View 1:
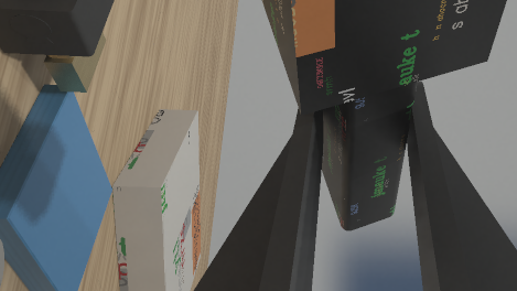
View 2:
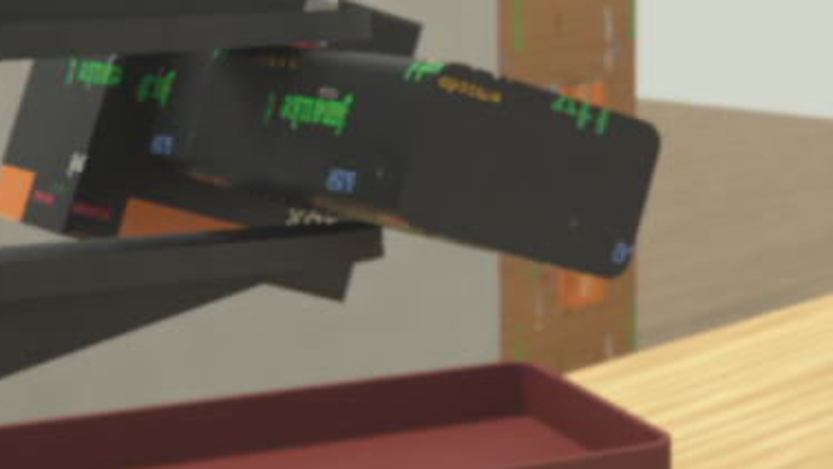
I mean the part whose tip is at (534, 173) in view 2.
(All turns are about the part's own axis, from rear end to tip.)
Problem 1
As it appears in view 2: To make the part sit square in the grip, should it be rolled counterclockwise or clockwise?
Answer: Counterclockwise
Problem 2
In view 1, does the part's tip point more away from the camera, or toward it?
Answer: Away
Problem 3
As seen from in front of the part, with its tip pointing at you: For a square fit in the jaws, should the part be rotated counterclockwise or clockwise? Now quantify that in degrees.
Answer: Counterclockwise, 20 degrees
